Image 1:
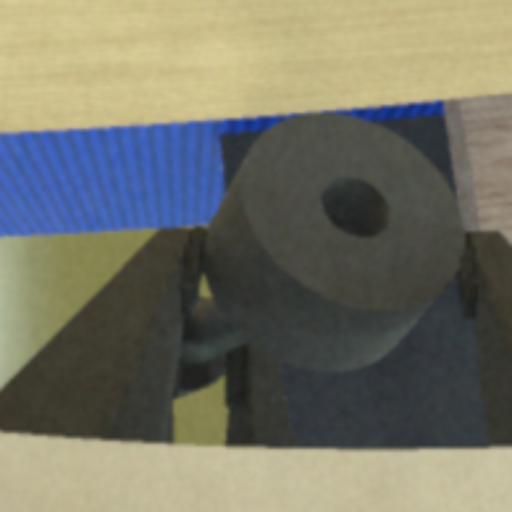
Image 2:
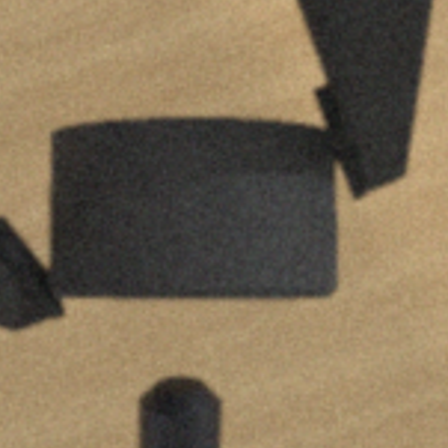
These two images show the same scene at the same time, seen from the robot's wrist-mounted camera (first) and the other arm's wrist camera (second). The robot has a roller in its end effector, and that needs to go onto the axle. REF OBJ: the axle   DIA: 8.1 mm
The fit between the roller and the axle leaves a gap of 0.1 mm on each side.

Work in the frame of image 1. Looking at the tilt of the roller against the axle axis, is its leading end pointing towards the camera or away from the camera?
towards
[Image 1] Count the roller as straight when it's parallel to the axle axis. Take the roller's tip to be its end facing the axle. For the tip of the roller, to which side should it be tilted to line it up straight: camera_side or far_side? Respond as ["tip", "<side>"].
["tip", "far_side"]
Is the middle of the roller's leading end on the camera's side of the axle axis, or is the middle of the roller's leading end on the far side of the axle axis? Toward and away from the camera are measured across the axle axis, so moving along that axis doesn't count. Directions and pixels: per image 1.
far side
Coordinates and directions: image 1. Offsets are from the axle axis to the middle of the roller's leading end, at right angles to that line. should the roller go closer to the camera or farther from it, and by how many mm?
closer to the camera, 1.3 mm
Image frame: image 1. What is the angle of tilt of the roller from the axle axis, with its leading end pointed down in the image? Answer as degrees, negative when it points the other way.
16.0
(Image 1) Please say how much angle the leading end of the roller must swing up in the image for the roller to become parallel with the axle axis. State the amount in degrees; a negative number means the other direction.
16.0
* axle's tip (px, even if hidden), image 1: (274, 294)
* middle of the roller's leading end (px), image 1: (307, 276)
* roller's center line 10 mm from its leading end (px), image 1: (338, 231)
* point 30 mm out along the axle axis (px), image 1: (378, 237)
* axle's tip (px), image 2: (180, 384)
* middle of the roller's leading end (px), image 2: (193, 299)
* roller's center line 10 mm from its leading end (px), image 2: (193, 191)
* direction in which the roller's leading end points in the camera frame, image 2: [0.00, 1.00, -0.07]
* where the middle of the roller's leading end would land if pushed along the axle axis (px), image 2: (191, 381)
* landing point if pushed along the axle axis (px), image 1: (281, 290)
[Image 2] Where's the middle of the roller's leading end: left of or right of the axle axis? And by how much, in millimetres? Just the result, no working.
1.0 mm right
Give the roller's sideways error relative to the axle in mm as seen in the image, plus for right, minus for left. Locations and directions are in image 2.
+1.0 mm
